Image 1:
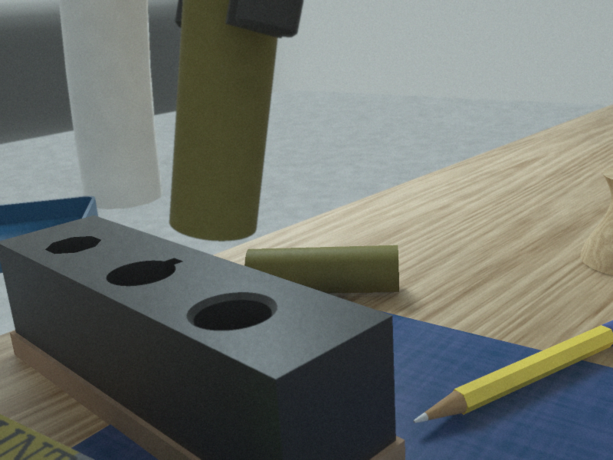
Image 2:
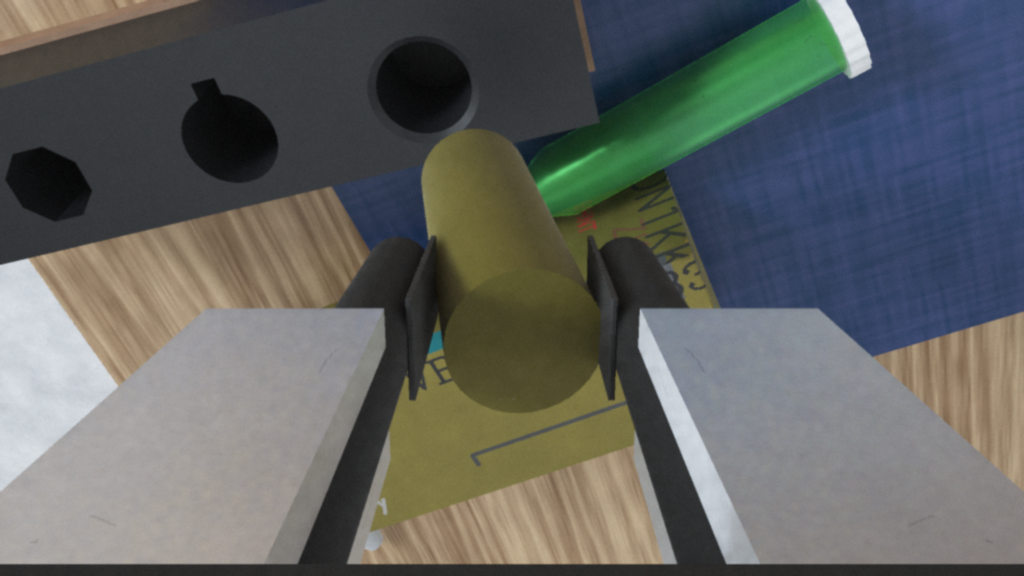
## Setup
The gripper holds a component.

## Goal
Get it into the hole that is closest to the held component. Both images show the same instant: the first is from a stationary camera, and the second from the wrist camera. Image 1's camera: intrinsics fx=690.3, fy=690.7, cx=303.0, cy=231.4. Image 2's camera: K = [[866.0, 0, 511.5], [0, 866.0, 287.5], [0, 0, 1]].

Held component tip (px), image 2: (474, 180)
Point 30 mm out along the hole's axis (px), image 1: (222, 221)
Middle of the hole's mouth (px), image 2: (423, 91)
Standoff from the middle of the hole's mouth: 34.6 mm
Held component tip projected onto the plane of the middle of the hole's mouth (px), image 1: (225, 334)
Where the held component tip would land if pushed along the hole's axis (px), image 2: (479, 122)
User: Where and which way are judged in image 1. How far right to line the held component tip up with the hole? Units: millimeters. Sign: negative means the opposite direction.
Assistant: 2.8
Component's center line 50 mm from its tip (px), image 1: (229, 44)
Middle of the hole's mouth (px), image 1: (232, 310)
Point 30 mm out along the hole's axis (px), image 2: (412, 138)
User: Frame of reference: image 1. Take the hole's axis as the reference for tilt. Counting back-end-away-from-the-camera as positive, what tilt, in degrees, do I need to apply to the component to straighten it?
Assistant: 4 degrees
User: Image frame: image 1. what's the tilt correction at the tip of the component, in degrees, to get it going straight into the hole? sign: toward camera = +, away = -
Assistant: +4°
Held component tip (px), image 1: (213, 224)
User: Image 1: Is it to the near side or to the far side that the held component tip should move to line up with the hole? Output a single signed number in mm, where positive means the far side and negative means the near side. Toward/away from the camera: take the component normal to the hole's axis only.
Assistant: 16.6
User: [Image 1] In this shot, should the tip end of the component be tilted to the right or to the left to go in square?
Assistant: It should be tilted to the right.
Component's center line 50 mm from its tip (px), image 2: (500, 265)
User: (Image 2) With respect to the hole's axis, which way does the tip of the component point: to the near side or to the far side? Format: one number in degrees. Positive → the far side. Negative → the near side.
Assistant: 10
